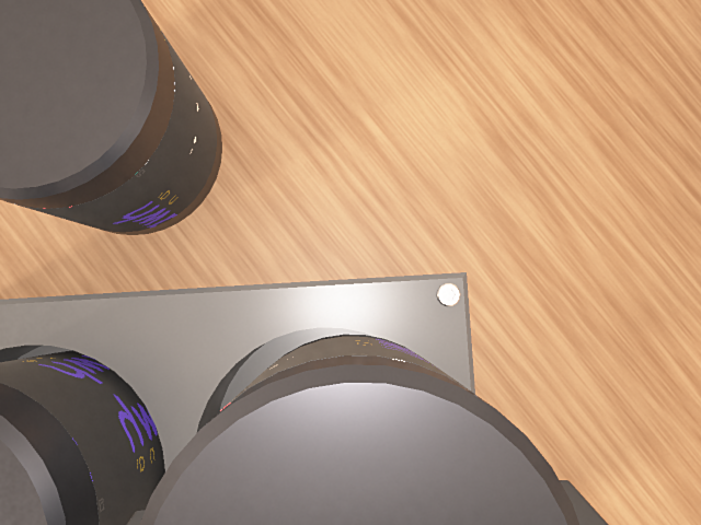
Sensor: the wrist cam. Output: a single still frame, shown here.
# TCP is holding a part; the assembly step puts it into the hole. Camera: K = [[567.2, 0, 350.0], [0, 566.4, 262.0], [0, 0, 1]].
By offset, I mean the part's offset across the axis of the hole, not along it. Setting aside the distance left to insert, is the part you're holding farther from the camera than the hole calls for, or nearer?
Nearer
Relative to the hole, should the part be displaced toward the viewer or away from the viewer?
Away from the viewer
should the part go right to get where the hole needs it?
no
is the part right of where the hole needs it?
yes
